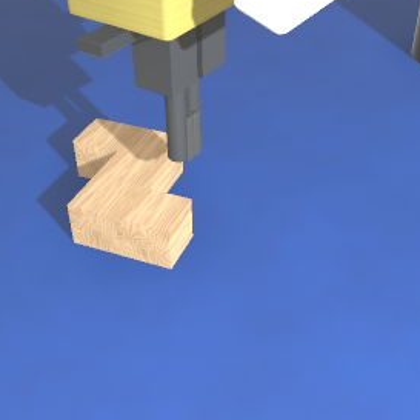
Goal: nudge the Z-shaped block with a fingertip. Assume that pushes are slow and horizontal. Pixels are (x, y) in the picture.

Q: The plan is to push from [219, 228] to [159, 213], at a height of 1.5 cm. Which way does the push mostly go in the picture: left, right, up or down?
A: left

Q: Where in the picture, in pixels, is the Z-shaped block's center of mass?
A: [130, 186]

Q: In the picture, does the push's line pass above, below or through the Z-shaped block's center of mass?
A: Below it

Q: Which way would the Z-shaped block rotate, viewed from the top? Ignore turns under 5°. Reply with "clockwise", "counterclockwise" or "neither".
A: clockwise
